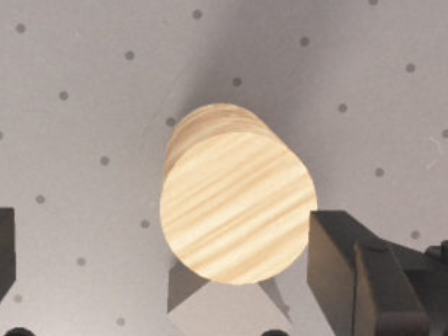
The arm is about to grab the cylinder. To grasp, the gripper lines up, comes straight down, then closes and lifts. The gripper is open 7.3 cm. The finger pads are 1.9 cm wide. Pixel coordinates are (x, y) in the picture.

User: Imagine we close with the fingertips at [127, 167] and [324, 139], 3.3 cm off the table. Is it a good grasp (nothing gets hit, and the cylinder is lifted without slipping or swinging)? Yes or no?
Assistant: Yes
